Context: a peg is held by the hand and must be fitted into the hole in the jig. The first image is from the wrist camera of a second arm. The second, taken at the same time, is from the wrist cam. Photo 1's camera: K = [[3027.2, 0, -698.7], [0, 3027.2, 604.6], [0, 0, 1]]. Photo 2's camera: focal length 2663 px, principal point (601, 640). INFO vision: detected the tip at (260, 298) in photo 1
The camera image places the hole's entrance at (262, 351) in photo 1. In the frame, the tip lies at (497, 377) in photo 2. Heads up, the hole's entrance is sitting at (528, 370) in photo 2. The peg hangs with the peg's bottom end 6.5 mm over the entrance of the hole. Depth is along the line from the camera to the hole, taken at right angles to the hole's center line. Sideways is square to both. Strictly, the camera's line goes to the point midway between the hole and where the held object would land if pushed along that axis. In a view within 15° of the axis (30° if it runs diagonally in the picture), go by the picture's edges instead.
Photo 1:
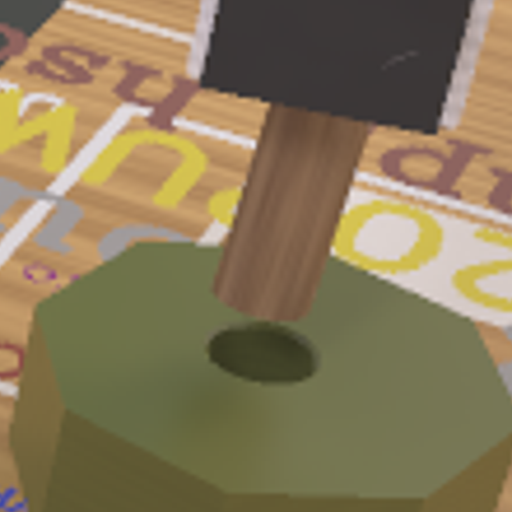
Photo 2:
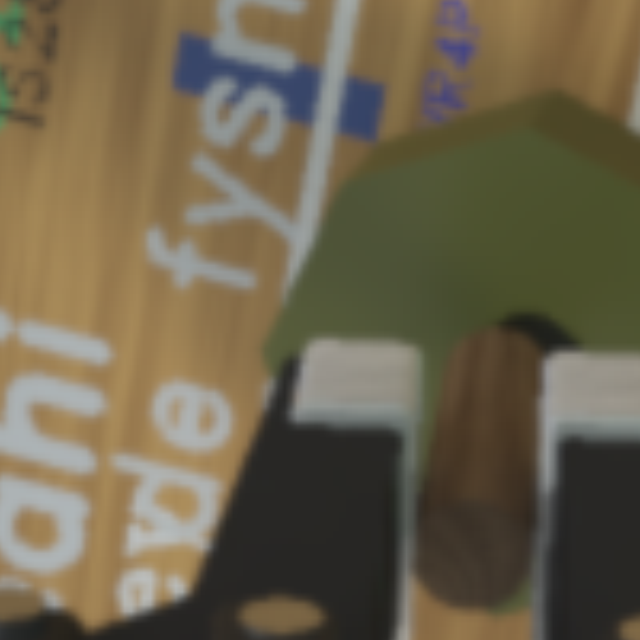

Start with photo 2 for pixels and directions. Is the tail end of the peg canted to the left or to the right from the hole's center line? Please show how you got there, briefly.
Tip at (497, 377)
30 mm back along its center line: (475, 527)
If it were straight, that would be at (423, 504)
The difference has a component of 57.2 px to the right
At about 13.58 px/mm, that's 57.2 / 13.58 = 4.2 mm
Its tail end leans asin(4.2 / 30) = 8° that way, so its tip points to the left
Answer: right
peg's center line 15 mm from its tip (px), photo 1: (309, 147)
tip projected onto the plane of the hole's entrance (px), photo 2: (510, 354)
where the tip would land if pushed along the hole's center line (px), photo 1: (245, 357)
